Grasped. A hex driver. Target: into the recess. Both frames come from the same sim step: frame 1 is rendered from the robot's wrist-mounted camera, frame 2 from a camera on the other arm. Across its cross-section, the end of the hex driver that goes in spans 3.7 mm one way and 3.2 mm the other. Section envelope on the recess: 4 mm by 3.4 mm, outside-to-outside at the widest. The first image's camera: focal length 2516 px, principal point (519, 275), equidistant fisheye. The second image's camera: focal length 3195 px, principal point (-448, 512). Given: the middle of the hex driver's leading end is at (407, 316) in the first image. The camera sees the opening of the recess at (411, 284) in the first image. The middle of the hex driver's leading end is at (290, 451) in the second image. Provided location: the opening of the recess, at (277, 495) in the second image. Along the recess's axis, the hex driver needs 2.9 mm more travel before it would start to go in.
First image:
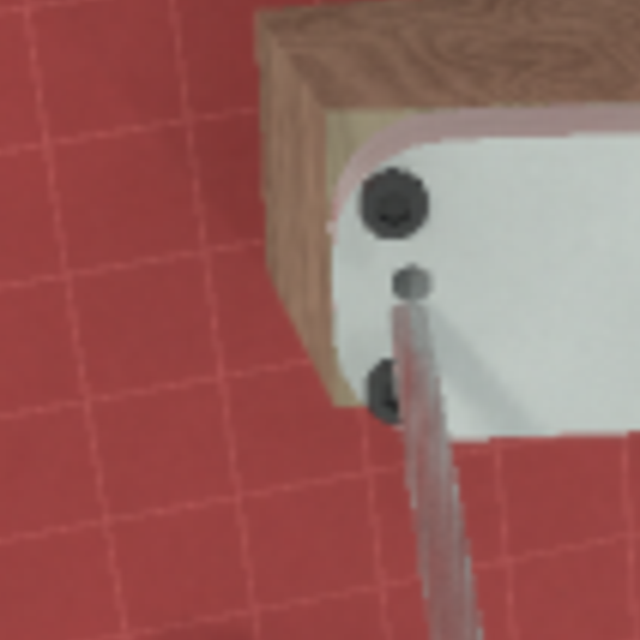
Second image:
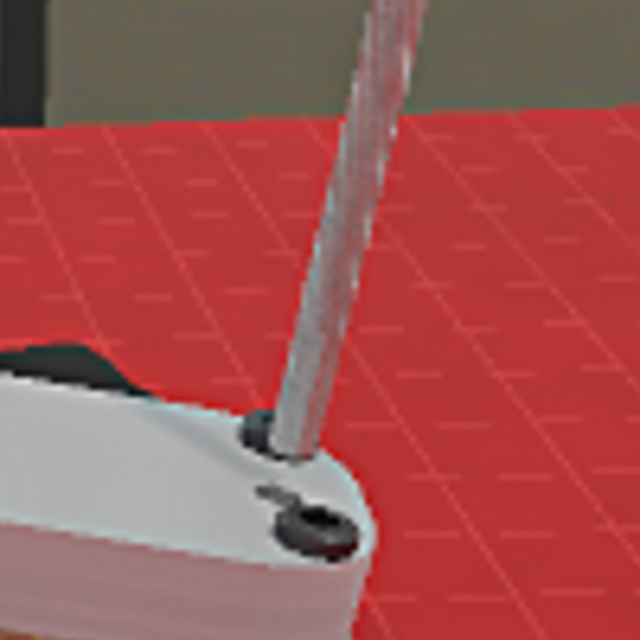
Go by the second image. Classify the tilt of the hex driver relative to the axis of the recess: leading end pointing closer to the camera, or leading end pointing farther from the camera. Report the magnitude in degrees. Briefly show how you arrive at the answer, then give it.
If it were straight, the hex driver would be seen about 69° from end-on
It's seen about 72° from end-on
Its tail end leans 72 - 69 = 3° farther from the camera, so its leading end points closer to the camera
So: 3° closer
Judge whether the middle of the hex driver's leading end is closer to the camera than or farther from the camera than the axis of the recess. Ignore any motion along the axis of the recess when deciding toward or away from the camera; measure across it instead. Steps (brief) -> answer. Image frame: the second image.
The second image: leading end at (290, 451), recess at (277, 495)
The first image: leading end at (407, 316), recess at (411, 284)
Let g be the gap along the axis, d the offset away from the second image's camera, and s the offset to the right in the second image
s ≈ 0.1 mm
In the second image it looks 3.4 mm out along the axis: 0.93 g + 0.37 d = 3.4
In the first image it looks 2.8 mm out along the axis: 0.38 g + 0.87 d - 0.31 s = 2.8
Solving: g = 2.9 mm, d = 2.0 mm
So: farther
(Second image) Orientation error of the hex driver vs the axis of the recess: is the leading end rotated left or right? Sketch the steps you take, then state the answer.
Leading end at (290, 451)
30 mm back along its center line: (384, 68)
If it were straight, that would be at (395, 75)
The difference has a component of 13.3 px left
At about 14.16 px/mm, that's 13.3 / 14.16 = 0.9 mm
Its tail end leans asin(0.9 / 30) = 2° that way, so its leading end points right
So: right
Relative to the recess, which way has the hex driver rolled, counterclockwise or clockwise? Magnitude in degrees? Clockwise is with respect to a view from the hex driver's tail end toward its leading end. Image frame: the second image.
Hard to tell from this view: somewhere between 10° clockwise and 27° counterclockwise. A closer look or another angle would help.
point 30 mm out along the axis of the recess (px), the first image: (430, 430)
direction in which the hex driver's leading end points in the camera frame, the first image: [-0.11, -0.43, 0.90]
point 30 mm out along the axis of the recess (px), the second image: (382, 120)
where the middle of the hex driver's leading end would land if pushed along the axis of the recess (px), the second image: (281, 486)
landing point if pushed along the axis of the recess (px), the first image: (406, 303)
